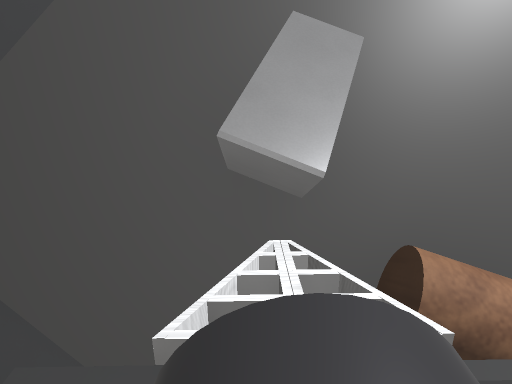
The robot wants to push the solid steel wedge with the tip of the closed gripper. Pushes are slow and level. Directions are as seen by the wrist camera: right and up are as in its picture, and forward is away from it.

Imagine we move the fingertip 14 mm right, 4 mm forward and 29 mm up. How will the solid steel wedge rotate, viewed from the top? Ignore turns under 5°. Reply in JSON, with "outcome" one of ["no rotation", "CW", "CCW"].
{"outcome": "CCW"}

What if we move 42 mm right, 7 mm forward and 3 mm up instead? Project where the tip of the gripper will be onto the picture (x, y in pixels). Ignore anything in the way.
[386, 236]

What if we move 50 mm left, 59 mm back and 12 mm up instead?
[50, 232]
